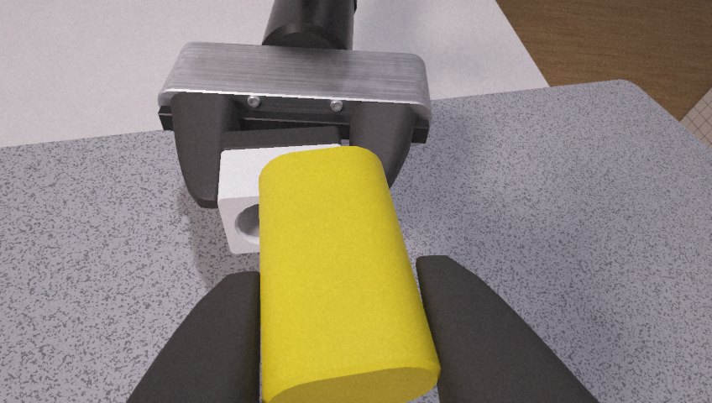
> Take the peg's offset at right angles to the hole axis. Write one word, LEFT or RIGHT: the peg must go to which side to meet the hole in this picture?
LEFT
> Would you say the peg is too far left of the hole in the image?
No
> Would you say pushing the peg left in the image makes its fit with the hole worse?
No
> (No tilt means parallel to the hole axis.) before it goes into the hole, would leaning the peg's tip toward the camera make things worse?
no
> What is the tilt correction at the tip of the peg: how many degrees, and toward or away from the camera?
2° toward the camera
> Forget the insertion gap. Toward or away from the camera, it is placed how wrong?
Too much toward the camera
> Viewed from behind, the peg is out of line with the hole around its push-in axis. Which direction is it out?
Counterclockwise
